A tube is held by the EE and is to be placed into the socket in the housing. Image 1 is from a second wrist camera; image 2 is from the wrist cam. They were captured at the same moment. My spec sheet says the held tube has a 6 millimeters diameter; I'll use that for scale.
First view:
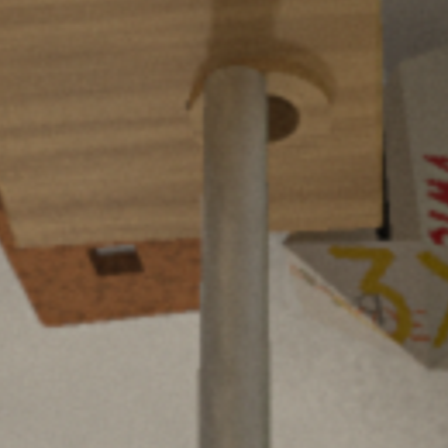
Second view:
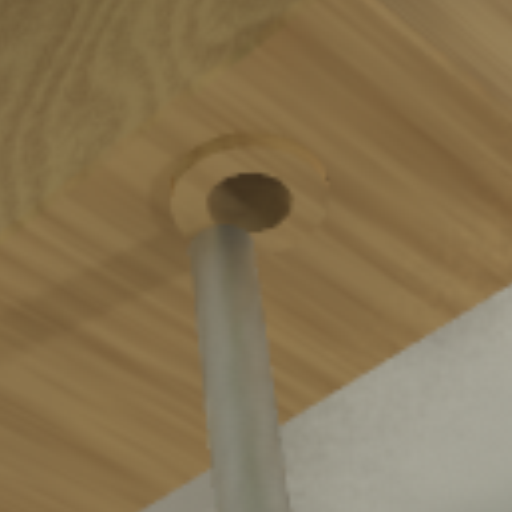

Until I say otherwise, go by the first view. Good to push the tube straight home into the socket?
Not yet. Swing the tube's back end 2.8° nearer to the camera, pivoting on its tip. Shift the tube 2.3 mm to the right and 5.5 mm further from the camera. Then slide it straight in.
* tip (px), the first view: (235, 85)
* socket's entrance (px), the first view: (260, 119)
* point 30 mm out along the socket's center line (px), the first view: (270, 381)
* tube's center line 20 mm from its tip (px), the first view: (234, 261)
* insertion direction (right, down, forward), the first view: [0.01, -0.77, 0.64]
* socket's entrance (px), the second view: (249, 203)
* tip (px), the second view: (221, 247)
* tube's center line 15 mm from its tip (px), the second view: (236, 371)
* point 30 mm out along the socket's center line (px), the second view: (266, 475)
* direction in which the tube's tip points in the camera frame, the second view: [-0.10, -0.72, 0.69]
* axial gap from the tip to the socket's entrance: 0.3 mm
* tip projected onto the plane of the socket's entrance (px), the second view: (221, 245)
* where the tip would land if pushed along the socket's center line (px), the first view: (235, 83)
